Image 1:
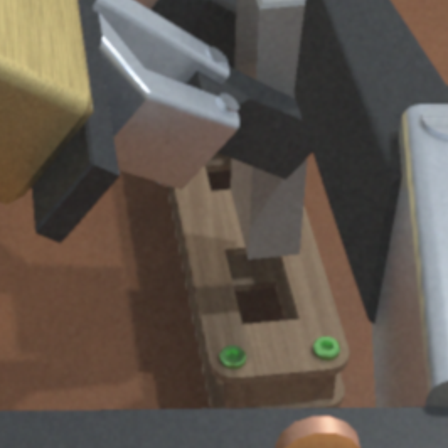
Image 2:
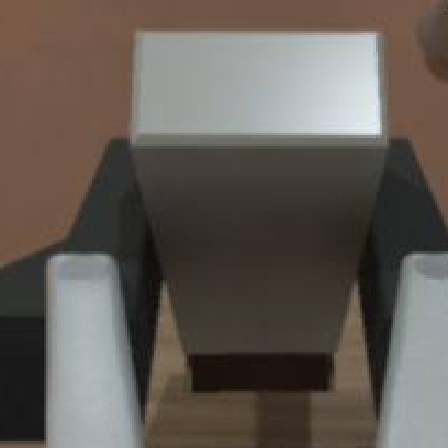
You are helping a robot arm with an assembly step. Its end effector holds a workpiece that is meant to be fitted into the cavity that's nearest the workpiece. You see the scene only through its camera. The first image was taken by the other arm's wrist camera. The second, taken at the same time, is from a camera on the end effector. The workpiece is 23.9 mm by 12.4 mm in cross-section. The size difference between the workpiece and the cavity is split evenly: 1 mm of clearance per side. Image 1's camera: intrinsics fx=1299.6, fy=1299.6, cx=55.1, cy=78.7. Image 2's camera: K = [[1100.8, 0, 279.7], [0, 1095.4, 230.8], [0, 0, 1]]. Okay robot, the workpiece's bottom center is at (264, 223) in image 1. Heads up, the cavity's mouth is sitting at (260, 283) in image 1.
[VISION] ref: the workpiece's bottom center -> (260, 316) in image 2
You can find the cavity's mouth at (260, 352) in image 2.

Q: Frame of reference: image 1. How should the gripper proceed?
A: It's lined up and straight, so guide it straight in.
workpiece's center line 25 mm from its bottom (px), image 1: (268, 148)
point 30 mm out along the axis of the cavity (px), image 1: (265, 198)
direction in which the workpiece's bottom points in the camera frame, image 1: [0.06, 0.78, 0.62]
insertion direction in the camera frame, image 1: [0.06, 0.78, 0.62]
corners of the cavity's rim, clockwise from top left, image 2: (186, 313), (332, 312), (335, 392), (185, 393)
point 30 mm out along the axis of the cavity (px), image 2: (259, 299)
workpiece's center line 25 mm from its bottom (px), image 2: (259, 263)
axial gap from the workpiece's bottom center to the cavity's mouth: 21.5 mm
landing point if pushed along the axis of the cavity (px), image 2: (260, 352)
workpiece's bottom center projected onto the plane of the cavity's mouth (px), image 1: (260, 283)
